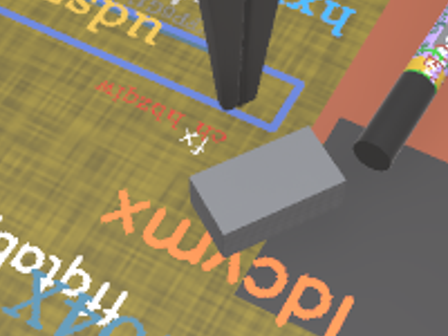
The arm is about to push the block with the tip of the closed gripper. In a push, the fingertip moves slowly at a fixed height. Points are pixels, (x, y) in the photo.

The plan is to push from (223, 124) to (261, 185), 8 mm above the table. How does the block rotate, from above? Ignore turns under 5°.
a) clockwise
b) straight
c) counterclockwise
b
